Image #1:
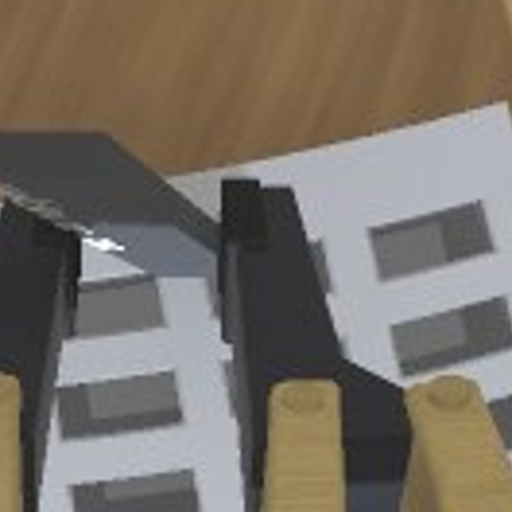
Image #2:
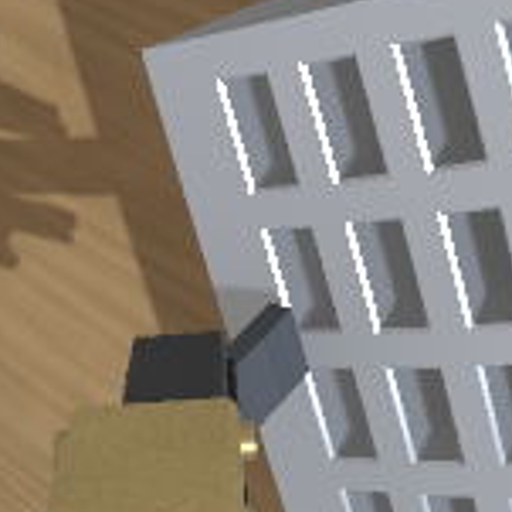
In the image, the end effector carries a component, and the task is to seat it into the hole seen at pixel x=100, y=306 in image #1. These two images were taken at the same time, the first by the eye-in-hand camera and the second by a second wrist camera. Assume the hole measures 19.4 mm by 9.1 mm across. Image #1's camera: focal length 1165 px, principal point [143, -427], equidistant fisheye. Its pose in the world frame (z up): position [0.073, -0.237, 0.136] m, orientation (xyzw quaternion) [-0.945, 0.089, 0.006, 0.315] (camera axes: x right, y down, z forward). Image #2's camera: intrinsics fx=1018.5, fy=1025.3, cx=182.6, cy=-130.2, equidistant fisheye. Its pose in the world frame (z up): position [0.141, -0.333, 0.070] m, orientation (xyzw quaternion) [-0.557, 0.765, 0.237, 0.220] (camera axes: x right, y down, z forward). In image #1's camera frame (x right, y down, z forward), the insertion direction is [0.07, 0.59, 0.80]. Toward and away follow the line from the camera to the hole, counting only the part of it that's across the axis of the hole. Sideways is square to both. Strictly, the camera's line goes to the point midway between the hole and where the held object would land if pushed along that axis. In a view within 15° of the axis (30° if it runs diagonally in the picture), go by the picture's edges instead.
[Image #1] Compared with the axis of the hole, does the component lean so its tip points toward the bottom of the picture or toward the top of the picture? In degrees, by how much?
6° down
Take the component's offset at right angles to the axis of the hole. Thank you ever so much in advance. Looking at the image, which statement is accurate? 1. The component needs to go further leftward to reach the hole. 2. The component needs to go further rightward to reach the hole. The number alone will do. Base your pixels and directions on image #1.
1
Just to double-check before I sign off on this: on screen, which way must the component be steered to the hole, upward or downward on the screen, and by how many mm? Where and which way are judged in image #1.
Downward, 7.1 mm
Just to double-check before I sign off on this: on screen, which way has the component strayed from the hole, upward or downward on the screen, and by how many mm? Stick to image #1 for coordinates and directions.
Upward, 7.1 mm
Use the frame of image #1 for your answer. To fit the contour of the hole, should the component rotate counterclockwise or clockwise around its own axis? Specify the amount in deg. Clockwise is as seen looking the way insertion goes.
11° counterclockwise
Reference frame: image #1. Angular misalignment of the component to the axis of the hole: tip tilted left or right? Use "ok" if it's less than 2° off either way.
Right
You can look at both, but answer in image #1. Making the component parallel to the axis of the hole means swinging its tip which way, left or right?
Left
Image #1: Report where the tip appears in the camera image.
[203, 263]
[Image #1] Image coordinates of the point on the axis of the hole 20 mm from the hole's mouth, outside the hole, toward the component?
[86, 304]
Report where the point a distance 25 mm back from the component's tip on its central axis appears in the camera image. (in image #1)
[163, 238]
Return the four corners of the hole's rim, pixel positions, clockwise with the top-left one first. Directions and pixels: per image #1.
[37, 287], [155, 270], [164, 323], [45, 340]
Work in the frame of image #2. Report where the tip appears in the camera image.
[290, 336]
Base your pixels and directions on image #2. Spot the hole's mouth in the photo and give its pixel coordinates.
[341, 416]
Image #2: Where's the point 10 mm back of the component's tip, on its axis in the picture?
[256, 372]
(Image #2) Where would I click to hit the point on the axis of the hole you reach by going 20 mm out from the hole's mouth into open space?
[281, 477]
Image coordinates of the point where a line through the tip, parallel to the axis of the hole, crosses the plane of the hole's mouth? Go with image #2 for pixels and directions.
[296, 331]
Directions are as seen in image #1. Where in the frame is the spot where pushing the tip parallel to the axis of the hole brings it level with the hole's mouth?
[203, 263]
